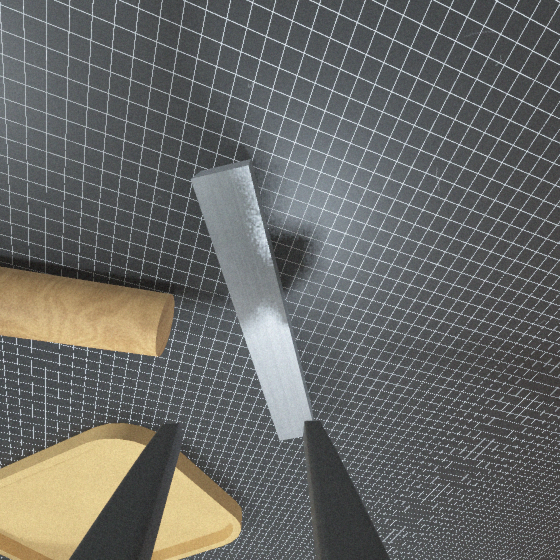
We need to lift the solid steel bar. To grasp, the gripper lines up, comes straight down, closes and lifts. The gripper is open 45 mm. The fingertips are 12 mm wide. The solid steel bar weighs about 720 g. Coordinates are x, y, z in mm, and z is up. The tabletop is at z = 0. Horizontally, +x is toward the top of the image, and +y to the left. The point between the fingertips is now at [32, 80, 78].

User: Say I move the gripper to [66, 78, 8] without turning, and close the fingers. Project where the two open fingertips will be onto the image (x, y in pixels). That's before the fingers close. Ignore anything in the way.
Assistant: [209, 267] and [295, 267]

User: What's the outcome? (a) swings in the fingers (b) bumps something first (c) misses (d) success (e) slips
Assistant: a

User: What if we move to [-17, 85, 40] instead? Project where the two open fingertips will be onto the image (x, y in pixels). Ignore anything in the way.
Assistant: [204, 427] and [285, 426]

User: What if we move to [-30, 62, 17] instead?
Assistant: [248, 409] and [318, 407]
